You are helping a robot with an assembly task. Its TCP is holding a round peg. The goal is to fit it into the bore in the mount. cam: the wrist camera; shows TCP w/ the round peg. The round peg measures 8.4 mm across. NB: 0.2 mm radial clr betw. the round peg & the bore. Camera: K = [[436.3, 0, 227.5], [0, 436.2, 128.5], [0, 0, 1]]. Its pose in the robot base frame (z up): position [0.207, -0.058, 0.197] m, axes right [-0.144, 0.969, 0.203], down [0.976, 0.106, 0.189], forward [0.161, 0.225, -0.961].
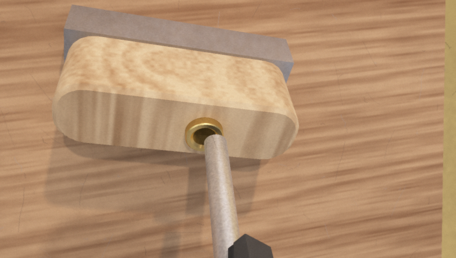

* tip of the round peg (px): [215, 142]
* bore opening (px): [204, 138]
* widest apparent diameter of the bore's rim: 23 px
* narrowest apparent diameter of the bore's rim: 17 px
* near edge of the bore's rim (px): [203, 129]
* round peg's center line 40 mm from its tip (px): [225, 234]
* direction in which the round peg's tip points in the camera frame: [-0.10, -0.67, 0.74]
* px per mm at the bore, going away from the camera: 1.9
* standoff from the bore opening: 3.8 mm
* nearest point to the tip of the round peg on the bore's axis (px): [205, 145]
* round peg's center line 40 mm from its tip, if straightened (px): [225, 234]
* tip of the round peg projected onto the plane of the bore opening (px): [214, 135]
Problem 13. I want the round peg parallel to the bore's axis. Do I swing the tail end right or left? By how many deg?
0°
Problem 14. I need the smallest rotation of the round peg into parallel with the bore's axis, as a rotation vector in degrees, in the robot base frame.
[0, 0, 0]
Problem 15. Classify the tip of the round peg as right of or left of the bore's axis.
right
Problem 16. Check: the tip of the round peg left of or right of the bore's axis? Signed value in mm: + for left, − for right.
-3.8
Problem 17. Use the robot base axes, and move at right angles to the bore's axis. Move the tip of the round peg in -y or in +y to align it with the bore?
-y
